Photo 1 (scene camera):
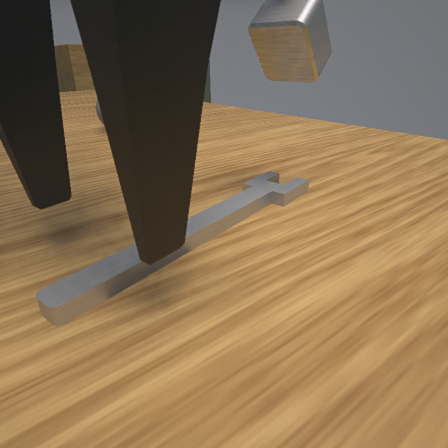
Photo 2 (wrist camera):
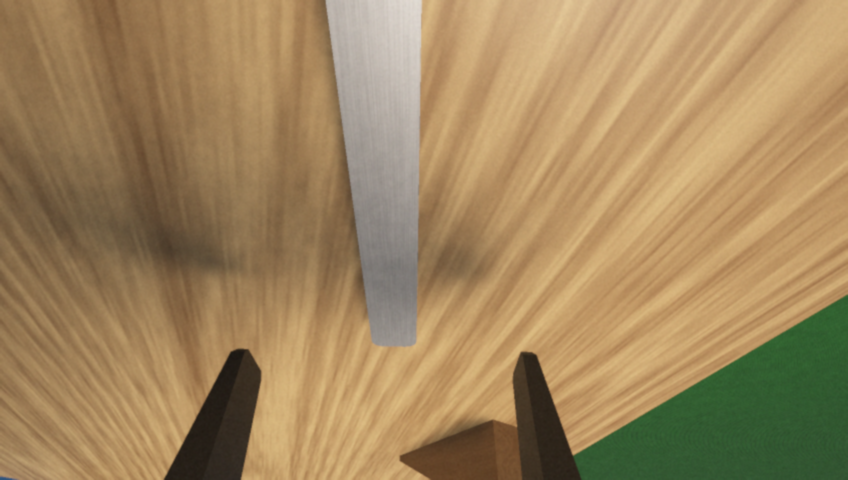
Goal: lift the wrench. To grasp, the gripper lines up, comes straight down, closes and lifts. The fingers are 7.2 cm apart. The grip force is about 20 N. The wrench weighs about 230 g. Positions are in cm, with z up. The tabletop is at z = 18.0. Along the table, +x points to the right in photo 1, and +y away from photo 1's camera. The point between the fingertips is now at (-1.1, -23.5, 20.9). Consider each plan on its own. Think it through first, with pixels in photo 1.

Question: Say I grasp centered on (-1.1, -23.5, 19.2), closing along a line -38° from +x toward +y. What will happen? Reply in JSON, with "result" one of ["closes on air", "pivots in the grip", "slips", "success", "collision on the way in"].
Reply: Open fingertips: (63, 236) and (164, 293)
Their height above the table: 1.2 cm
Way in: clear.
Between the pads: nothing. They close 0.3 cm short of it.
Answer: {"result": "closes on air"}

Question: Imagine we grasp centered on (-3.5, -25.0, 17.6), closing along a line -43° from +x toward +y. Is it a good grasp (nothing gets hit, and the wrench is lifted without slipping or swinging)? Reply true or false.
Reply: Open fingertips: (13, 279) and (86, 361)
Their height above the table: -0.4 cm
Way in: a finger hits the table at (102, 342).
Answer: false

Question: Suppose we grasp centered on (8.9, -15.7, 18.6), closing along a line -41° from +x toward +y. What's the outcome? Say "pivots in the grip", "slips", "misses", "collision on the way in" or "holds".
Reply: Open fingertips: (255, 188) and (356, 215)
Their height above the table: 0.6 cm
Way in: a finger hits the wrench at (248, 185).
Answer: collision on the way in
